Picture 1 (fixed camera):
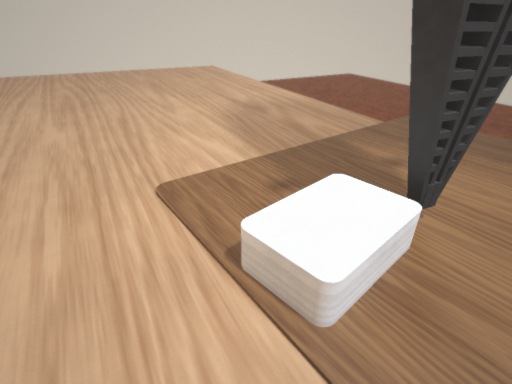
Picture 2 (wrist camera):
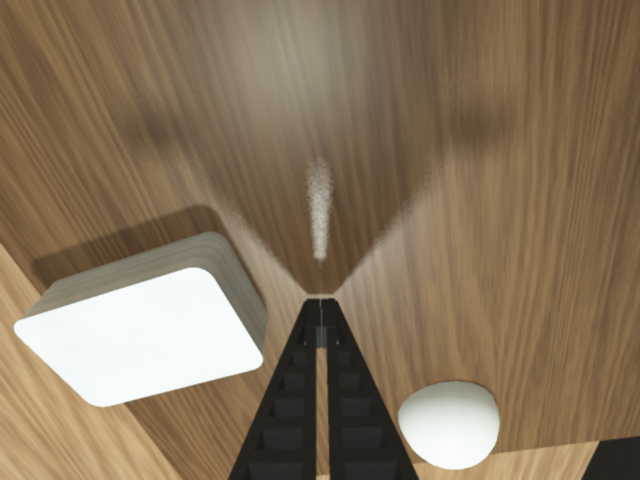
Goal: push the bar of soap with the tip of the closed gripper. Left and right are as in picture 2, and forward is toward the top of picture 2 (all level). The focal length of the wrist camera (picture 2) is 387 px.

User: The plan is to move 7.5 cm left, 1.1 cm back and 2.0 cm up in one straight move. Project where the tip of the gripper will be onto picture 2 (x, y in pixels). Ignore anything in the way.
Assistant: [123, 366]

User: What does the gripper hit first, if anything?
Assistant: The bar of soap

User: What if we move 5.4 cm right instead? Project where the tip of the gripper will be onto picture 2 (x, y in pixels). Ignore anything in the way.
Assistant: [452, 307]

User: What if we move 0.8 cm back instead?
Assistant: [320, 322]

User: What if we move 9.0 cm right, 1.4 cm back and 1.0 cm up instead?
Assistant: [542, 348]

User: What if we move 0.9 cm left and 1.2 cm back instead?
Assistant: [299, 329]
